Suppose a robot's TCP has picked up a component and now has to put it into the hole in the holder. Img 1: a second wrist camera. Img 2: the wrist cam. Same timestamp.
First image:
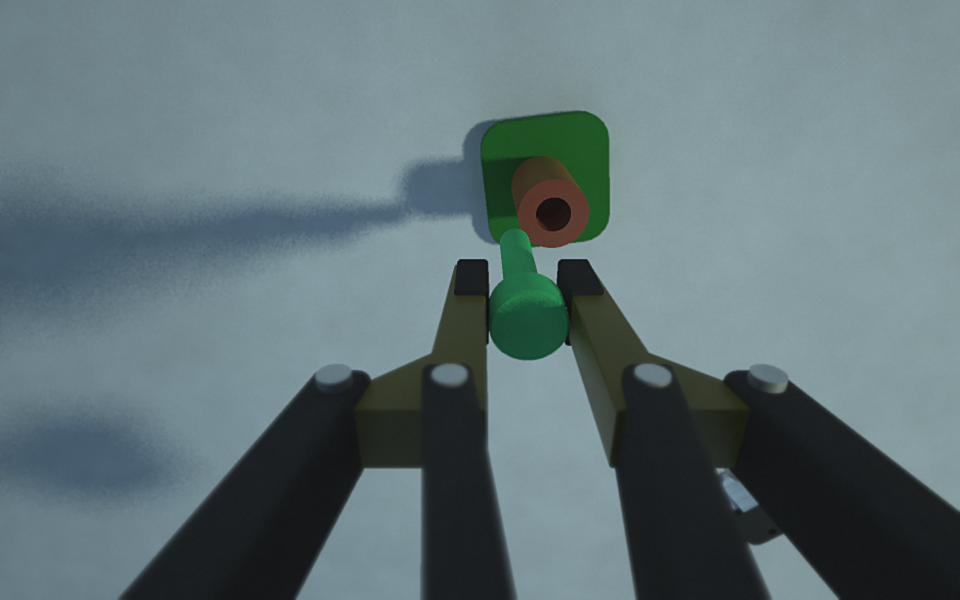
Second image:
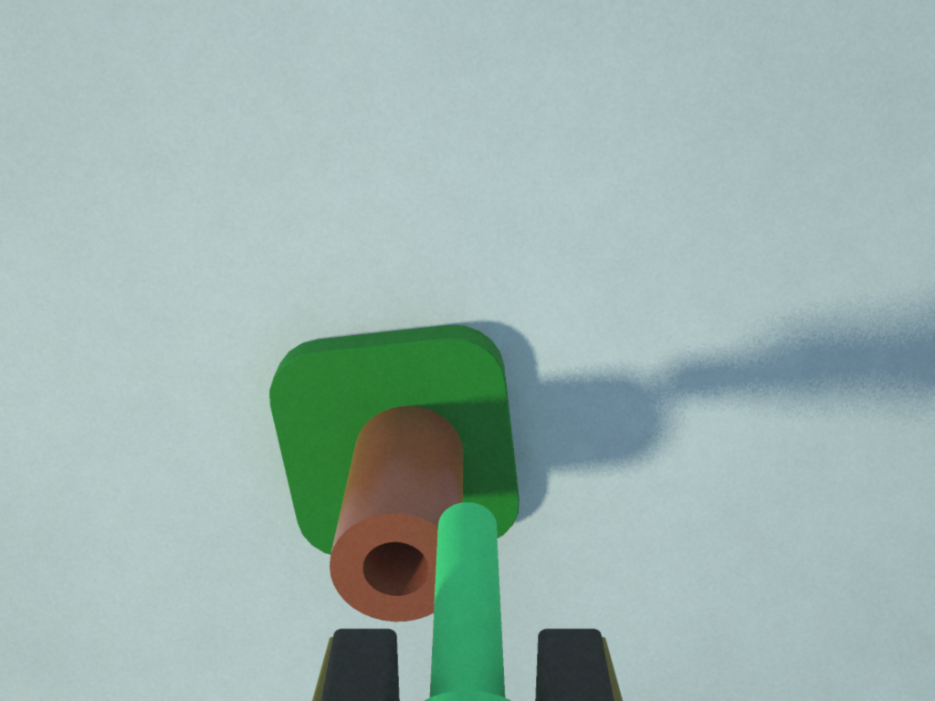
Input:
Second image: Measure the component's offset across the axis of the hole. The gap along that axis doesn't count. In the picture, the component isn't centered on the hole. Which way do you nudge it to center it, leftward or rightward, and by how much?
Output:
Leftward, 9.5 mm

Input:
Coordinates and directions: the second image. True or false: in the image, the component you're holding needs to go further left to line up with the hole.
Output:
True

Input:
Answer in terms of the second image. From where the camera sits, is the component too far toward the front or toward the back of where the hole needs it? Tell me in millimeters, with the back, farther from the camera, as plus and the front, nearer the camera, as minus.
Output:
-8.2 mm

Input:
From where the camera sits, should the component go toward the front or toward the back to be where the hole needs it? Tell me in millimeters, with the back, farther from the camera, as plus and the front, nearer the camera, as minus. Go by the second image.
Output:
+8.2 mm

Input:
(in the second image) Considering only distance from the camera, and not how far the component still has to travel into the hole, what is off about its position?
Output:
It is too close to the camera
